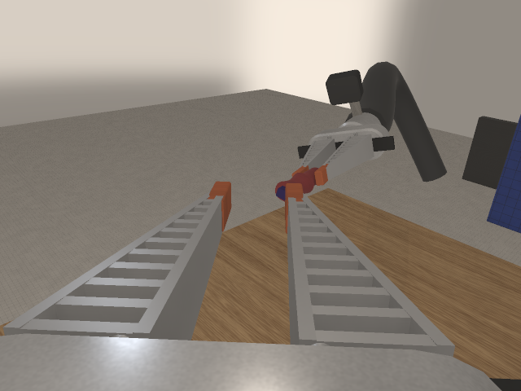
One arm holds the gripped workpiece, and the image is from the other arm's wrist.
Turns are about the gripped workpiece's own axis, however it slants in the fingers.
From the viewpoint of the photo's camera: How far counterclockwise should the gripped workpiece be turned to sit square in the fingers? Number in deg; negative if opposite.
30
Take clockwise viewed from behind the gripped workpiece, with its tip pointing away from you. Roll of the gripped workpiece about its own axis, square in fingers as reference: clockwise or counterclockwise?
counterclockwise
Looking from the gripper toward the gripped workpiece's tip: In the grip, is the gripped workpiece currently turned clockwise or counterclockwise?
counterclockwise
